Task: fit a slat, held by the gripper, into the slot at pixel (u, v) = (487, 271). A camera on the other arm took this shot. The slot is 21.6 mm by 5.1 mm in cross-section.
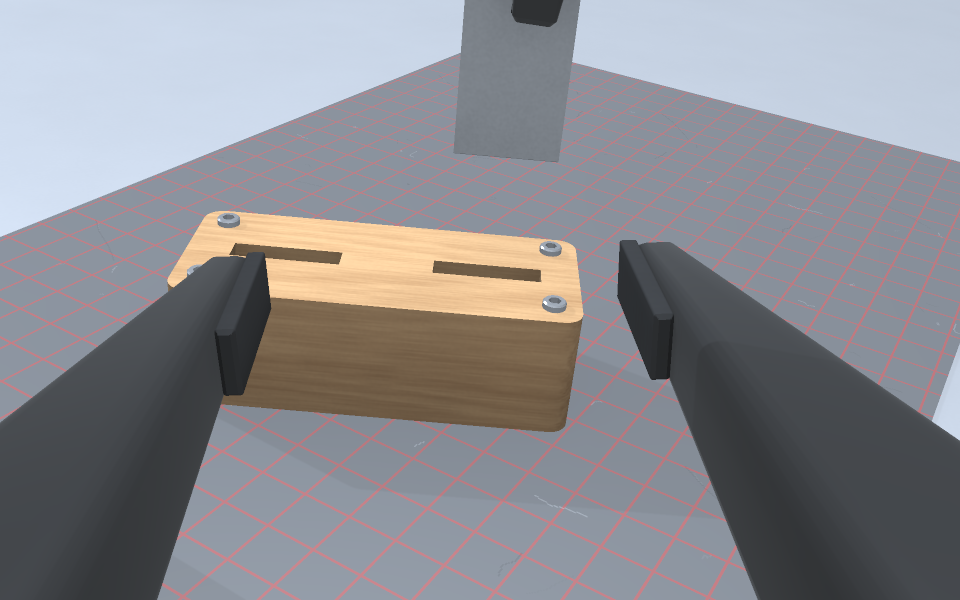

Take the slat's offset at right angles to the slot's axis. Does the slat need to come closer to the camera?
Yes.
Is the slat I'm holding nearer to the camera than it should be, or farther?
It's farther than it should be.
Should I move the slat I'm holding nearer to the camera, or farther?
I should move it nearer.
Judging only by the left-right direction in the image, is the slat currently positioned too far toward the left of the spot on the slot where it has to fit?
No
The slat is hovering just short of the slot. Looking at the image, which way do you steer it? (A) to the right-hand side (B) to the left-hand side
B
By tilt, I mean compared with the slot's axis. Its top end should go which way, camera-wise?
Away from the camera.
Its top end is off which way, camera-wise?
Toward the camera.
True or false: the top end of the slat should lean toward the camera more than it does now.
False
